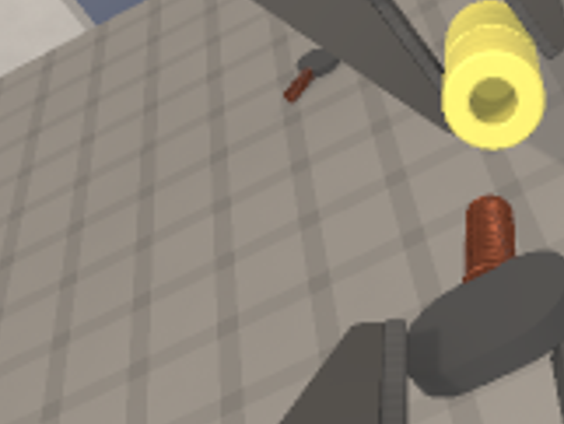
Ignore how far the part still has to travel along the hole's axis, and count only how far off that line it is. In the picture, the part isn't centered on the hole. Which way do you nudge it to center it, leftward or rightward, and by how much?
Rightward, 1.2 mm
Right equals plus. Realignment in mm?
1.2 mm
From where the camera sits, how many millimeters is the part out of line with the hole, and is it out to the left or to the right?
1.2 mm, to the left
